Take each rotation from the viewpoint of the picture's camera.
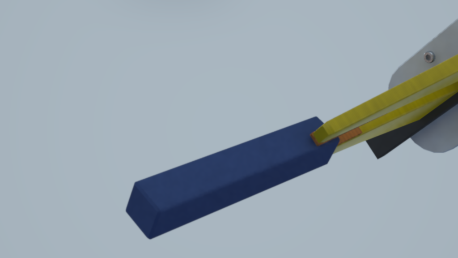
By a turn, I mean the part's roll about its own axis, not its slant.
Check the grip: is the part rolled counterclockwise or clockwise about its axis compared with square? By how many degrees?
19° counterclockwise
